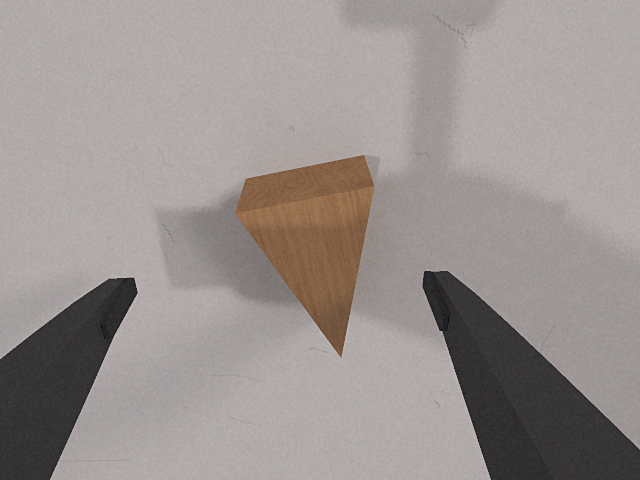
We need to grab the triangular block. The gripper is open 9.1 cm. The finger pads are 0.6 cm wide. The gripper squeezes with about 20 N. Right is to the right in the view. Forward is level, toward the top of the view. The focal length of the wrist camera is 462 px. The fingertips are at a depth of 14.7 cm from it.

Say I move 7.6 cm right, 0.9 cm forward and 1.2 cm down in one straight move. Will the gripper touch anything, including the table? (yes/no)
yes
